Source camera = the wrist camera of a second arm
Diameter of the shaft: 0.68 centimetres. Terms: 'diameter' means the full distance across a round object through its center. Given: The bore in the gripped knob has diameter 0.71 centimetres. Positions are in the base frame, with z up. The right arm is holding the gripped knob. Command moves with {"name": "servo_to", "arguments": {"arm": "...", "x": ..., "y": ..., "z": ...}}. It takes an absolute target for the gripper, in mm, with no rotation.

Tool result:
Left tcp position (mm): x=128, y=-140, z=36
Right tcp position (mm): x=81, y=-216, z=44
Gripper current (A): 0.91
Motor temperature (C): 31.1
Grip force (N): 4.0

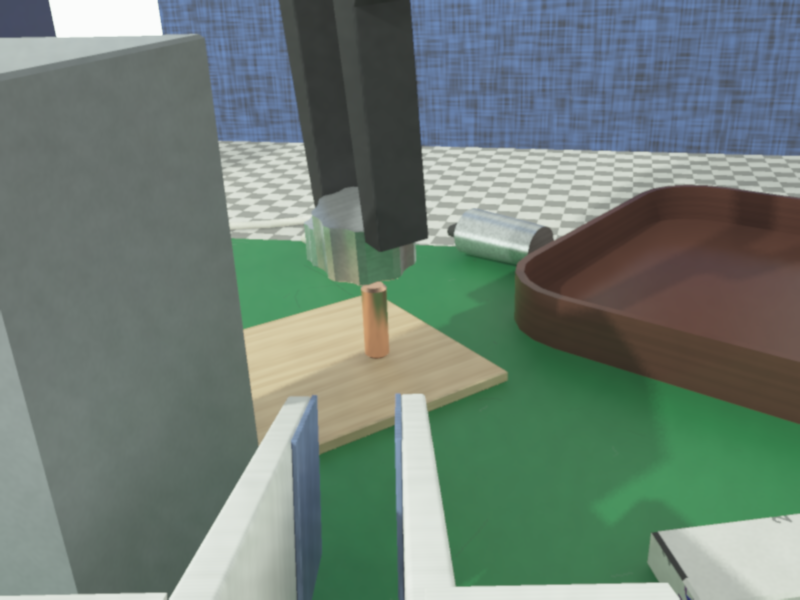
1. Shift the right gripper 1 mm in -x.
{"name": "servo_to", "arguments": {"arm": "right", "x": 80, "y": -216, "z": 44}}
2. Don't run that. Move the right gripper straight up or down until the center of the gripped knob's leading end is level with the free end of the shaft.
{"name": "servo_to", "arguments": {"arm": "right", "x": 81, "y": -216, "z": 34}}
